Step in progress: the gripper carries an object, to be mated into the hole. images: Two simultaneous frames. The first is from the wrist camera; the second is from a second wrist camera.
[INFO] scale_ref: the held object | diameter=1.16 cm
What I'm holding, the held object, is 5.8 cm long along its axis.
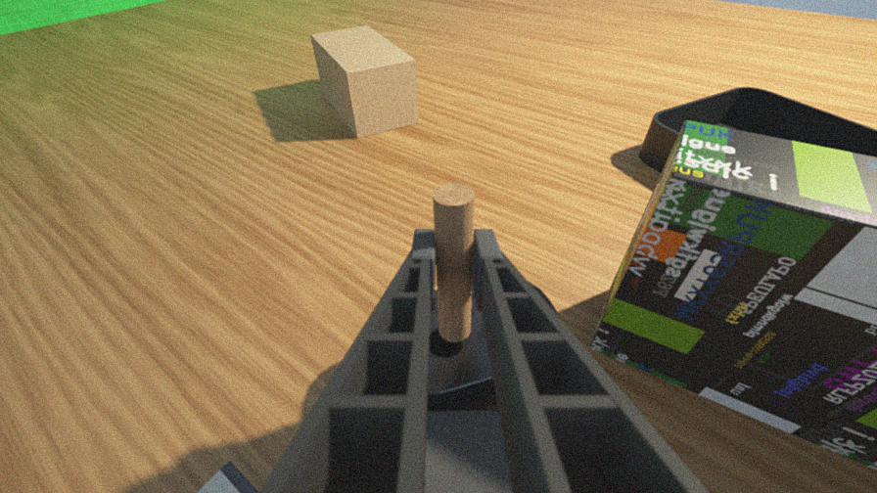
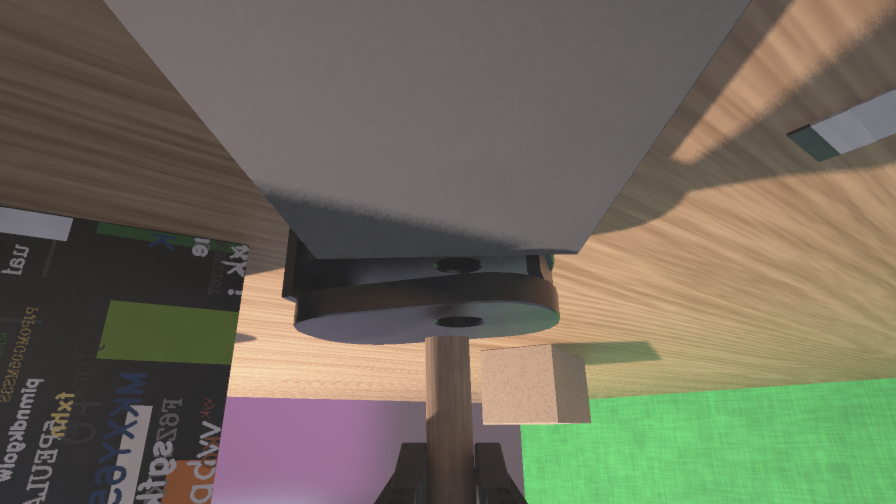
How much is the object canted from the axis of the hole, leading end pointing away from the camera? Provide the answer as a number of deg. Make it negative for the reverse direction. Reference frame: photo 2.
-4.9
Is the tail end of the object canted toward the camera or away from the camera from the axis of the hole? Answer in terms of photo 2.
away
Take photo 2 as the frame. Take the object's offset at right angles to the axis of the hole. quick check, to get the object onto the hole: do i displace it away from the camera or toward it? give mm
toward the camera, 3 mm
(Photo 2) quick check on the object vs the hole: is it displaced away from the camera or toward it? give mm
away from the camera, 3 mm
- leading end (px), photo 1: (454, 329)
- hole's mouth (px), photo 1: (445, 342)
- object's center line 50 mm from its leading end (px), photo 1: (453, 218)
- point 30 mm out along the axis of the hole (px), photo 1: (445, 290)
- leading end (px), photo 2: (446, 337)
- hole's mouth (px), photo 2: (459, 322)
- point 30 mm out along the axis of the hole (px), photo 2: (462, 447)
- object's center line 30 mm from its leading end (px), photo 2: (450, 461)
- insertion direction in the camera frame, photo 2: [-0.02, -0.93, 0.36]
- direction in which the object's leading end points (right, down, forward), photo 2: [-0.03, -0.96, 0.28]
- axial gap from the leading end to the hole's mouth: 3 mm
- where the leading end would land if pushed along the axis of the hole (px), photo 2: (446, 324)
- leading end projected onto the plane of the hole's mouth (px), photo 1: (454, 334)
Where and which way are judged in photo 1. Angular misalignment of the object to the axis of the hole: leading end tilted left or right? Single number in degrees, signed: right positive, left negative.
1.0
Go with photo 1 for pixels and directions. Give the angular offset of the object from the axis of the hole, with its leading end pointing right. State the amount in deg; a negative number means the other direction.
1.0
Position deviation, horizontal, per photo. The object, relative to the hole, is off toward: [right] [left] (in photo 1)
Right
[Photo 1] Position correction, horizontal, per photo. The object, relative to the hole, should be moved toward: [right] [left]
Left
